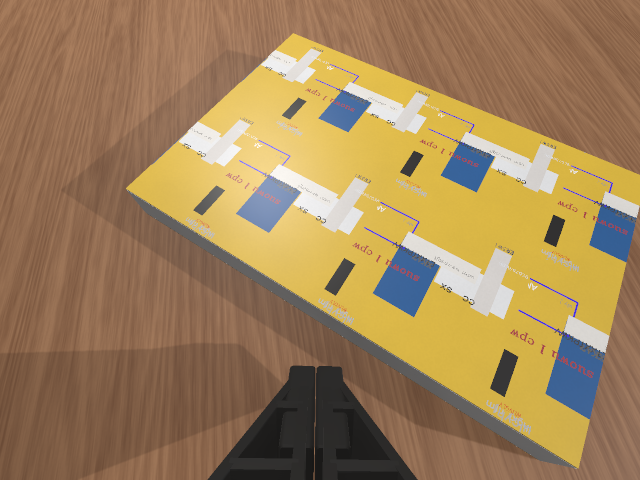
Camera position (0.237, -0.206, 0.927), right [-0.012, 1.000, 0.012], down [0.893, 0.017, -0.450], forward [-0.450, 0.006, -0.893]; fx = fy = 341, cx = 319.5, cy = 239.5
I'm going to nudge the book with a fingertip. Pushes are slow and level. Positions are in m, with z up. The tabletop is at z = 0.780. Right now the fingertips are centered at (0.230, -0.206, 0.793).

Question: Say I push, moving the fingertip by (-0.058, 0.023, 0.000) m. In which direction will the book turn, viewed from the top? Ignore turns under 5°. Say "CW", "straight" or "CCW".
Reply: straight
